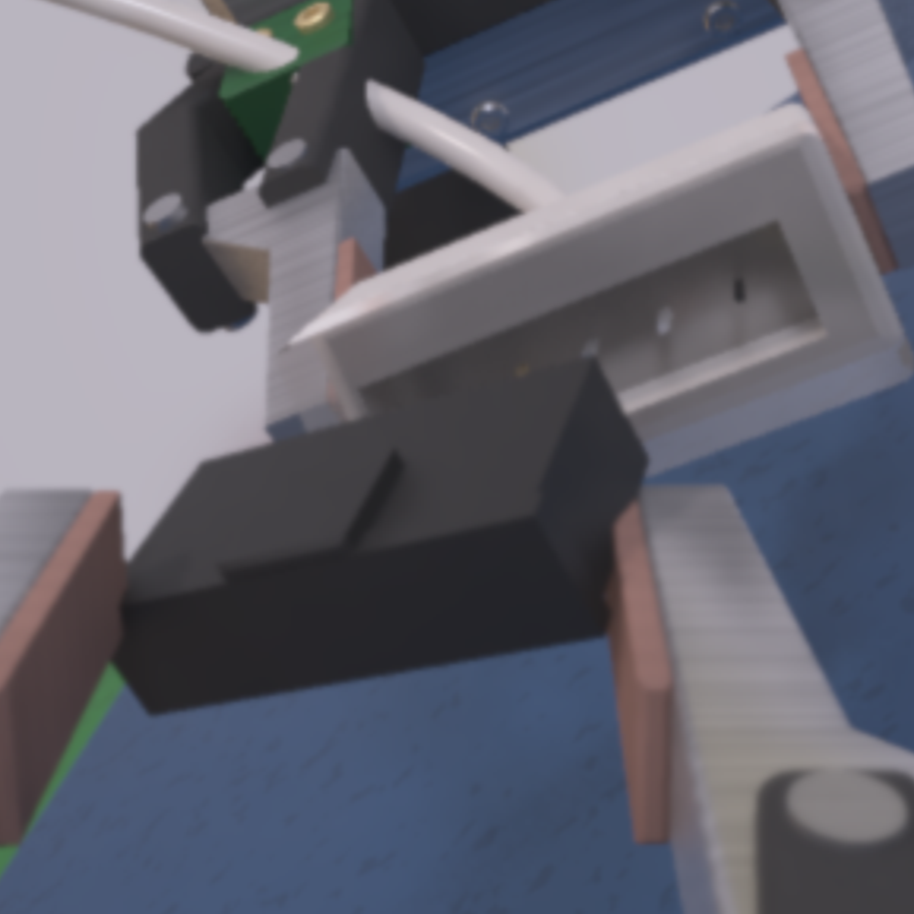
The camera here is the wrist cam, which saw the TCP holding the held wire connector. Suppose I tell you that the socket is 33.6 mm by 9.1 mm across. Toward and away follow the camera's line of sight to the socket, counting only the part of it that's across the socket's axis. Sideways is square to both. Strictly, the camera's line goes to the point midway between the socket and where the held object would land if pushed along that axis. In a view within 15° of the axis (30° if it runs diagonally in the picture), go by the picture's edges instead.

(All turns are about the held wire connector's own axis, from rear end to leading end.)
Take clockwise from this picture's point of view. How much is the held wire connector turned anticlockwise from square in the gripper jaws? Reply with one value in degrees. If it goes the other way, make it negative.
28

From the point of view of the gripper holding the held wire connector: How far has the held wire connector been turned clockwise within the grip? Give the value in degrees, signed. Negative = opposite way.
-28
